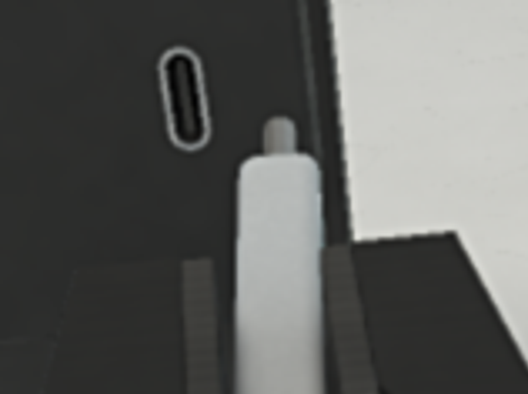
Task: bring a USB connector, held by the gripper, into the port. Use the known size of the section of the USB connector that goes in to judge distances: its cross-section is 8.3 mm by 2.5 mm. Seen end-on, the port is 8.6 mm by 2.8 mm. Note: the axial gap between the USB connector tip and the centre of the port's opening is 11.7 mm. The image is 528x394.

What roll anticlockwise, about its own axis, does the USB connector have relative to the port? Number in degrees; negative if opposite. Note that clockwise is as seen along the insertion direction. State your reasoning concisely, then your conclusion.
Across its tip, its midline runs from (267, 160) to (297, 158)
Matched to the port, that would run from (267, 160) to (297, 157)
So it's rolled about 2° clockwise
=> -2

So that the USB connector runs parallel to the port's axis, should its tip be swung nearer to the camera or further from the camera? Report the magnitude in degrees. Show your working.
Tip at (282, 159)
20 mm back along its center line: (283, 311)
If it were straight, that would be at (278, 267)
The difference has a component of 45.0 px further from the camera
At about 12.22 px/mm, that's 45.0 / 12.22 = 3.7 mm
Its tail end leans asin(3.7 / 20) = 11° that way, so its tip points nearer to the camera
=> 11° further

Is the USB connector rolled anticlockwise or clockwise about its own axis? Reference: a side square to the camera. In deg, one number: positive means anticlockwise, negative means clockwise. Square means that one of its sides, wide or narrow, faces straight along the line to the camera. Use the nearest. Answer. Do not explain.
+4
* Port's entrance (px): (184, 99)
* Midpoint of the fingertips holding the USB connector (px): (277, 389)
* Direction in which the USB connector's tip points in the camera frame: [0.02, -0.70, 0.71]
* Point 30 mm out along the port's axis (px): (157, 247)
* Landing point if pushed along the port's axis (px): (284, 107)
